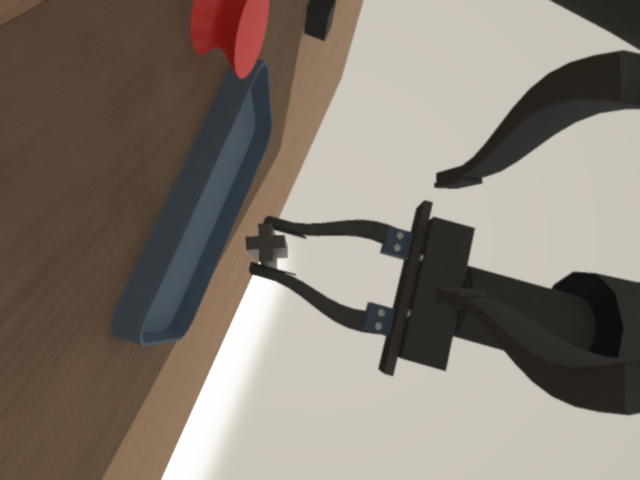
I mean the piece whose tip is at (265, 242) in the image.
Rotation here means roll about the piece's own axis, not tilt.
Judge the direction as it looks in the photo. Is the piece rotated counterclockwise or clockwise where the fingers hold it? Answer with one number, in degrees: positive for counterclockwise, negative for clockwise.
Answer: 18.7
